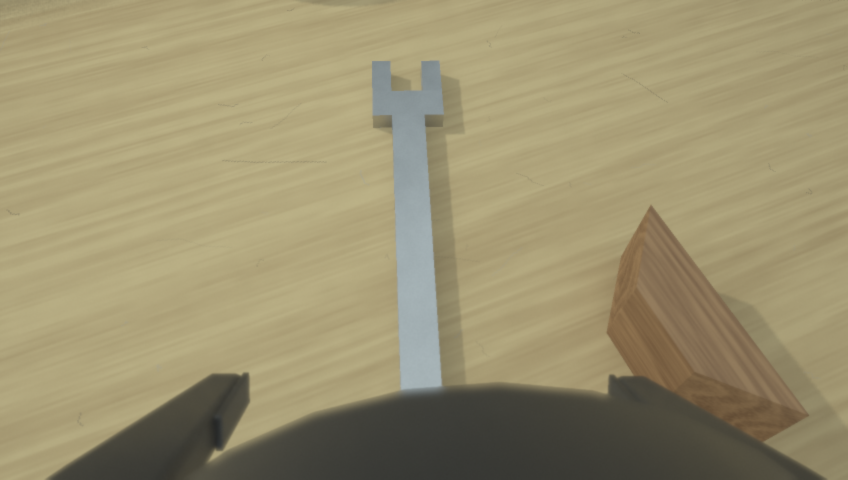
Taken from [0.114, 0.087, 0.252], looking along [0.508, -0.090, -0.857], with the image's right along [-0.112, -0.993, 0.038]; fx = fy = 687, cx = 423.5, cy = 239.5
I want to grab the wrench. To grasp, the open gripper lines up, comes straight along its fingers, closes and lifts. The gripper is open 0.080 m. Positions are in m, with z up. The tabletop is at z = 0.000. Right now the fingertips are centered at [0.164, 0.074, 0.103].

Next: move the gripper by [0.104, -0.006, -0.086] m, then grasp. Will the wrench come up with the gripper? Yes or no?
No
